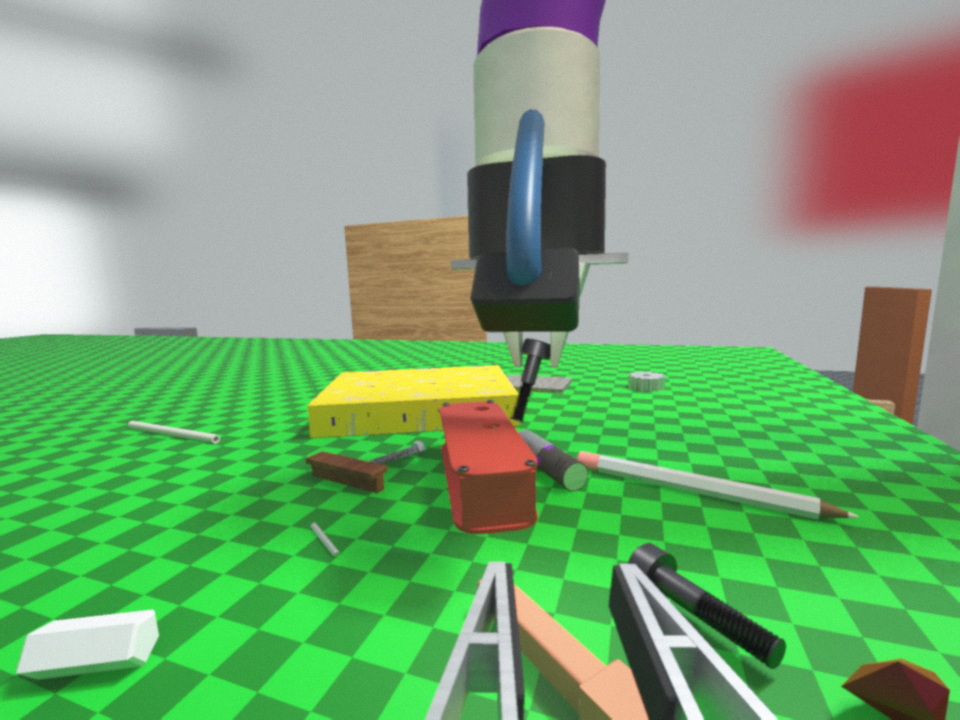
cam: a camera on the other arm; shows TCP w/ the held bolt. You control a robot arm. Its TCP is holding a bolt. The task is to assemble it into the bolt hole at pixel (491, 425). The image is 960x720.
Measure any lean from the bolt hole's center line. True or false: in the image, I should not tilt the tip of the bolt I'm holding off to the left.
True
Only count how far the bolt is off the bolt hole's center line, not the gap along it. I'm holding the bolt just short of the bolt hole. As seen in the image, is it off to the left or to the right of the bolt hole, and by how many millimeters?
To the right, 16.6 mm
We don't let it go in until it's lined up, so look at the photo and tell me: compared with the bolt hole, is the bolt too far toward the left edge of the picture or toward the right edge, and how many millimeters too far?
Toward the right edge, 16.6 mm
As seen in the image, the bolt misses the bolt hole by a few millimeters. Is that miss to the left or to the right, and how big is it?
To the right, 16.6 mm
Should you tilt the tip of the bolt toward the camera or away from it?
away
